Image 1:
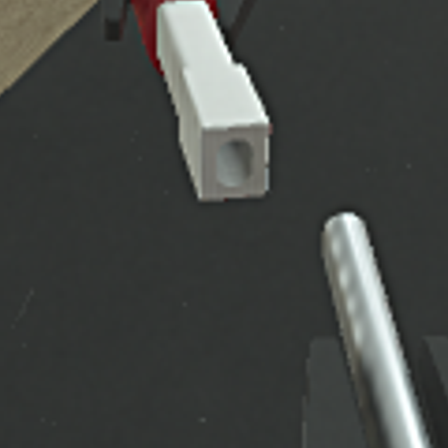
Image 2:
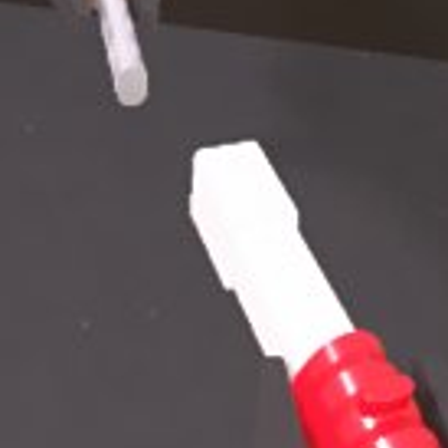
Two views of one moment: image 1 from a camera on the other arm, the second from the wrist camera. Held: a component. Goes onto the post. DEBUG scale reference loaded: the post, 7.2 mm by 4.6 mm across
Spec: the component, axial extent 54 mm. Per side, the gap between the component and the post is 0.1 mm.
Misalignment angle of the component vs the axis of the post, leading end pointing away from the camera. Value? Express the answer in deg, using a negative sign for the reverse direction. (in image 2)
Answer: -4
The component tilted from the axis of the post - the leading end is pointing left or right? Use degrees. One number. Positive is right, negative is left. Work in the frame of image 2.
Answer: -6
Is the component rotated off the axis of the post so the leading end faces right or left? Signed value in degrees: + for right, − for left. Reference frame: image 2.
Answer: -6
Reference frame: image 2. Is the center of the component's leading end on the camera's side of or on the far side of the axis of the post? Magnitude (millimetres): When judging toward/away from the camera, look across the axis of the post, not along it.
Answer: 6.5 mm to the far side
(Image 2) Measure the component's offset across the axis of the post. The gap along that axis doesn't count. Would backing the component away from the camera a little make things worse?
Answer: Yes
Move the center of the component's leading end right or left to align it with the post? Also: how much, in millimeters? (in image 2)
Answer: 8.9 mm left
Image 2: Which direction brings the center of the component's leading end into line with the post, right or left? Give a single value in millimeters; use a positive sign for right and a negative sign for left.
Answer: -8.9
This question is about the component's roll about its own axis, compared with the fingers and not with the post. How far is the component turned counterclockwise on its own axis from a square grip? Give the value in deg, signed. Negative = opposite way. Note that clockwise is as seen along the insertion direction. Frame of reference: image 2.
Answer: -1
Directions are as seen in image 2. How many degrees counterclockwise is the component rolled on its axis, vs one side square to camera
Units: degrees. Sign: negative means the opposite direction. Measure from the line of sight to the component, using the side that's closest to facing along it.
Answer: -25
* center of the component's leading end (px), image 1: (234, 163)
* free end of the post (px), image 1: (343, 238)
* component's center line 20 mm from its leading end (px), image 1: (202, 82)
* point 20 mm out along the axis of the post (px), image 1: (314, 132)
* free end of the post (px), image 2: (132, 86)
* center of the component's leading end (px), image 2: (222, 177)
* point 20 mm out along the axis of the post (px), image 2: (153, 168)
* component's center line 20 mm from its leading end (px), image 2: (277, 282)
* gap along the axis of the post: 18.5 mm
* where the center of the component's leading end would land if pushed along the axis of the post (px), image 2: (196, 102)
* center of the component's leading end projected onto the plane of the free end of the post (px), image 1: (250, 264)
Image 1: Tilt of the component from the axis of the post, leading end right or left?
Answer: right
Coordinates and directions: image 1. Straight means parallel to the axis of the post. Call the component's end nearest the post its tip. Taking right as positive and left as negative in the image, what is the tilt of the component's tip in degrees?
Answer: 8°
